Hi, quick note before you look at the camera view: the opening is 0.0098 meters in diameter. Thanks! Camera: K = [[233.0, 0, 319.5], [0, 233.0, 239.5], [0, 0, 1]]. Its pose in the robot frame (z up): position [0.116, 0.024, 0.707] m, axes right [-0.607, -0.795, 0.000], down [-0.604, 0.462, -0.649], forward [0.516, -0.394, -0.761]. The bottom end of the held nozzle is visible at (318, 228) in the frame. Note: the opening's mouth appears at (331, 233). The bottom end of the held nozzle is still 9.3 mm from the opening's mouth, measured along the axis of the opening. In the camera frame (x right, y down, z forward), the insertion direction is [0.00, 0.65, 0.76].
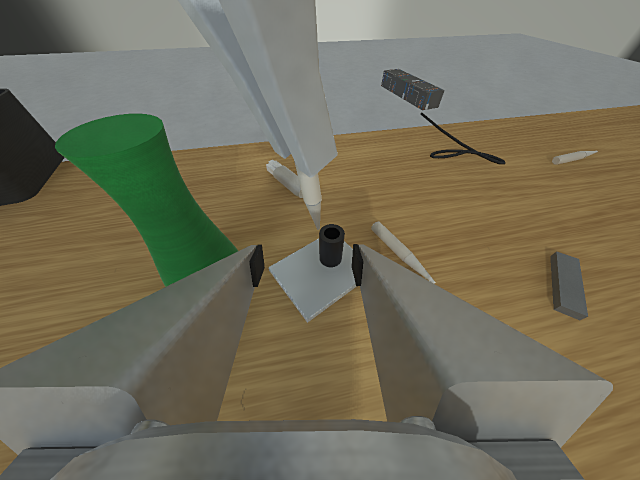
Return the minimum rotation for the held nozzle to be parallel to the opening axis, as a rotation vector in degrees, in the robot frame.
[9, 1, 0]

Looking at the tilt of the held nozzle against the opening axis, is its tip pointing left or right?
right

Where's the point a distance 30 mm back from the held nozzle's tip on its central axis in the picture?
(310, 189)

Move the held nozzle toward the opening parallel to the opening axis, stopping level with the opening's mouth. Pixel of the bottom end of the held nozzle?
(318, 239)

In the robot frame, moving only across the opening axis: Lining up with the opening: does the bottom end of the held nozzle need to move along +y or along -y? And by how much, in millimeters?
-y, 10 mm

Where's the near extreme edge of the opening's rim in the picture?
(331, 239)

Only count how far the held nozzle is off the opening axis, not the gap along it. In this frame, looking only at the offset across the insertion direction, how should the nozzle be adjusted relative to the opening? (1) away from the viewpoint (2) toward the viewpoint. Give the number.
1

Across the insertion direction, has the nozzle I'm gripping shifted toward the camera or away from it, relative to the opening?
It has shifted toward the camera.

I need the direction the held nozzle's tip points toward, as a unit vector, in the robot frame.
[0.02, -0.15, -0.99]

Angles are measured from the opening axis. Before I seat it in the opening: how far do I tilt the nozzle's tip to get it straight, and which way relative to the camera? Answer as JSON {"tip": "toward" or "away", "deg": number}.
{"tip": "toward", "deg": 6}

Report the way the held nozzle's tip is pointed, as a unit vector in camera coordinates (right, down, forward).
[0.11, 0.56, 0.82]

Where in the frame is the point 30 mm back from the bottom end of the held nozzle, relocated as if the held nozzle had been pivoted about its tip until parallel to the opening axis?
(318, 184)

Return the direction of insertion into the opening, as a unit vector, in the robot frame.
[0.00, 0.00, -1.00]

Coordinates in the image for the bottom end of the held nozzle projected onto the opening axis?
(332, 222)
